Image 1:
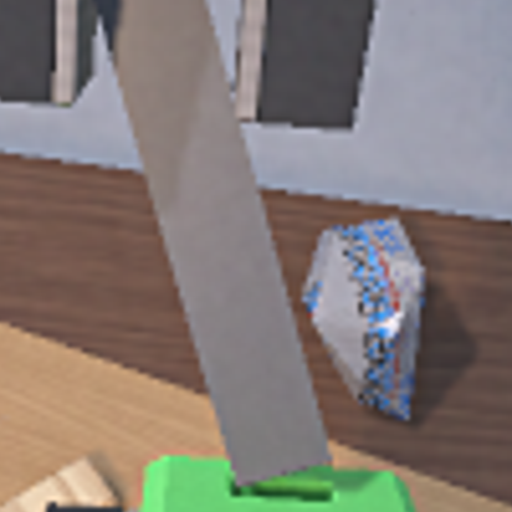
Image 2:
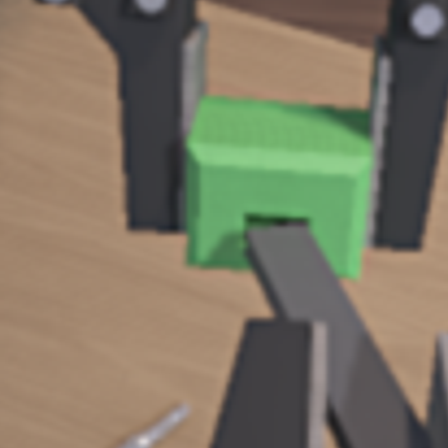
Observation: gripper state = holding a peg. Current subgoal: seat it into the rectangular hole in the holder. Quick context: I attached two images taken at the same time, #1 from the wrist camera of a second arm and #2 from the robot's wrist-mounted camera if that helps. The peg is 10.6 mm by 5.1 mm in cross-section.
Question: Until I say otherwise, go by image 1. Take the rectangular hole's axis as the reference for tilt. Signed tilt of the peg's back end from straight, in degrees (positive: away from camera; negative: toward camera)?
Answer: +3.9°

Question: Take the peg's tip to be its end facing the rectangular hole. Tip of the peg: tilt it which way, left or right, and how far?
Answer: 20.9° to the left
